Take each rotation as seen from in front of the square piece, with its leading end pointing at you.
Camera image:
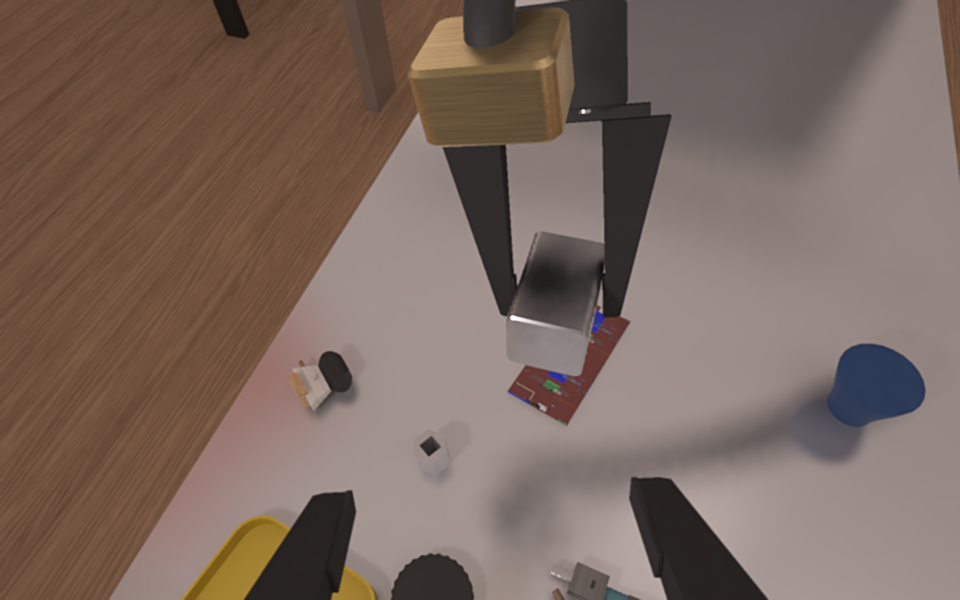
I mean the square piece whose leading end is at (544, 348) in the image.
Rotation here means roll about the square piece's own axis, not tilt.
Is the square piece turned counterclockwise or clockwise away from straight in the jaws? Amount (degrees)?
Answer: 10 degrees clockwise
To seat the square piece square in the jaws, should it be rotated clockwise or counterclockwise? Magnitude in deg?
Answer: 10 degrees counterclockwise
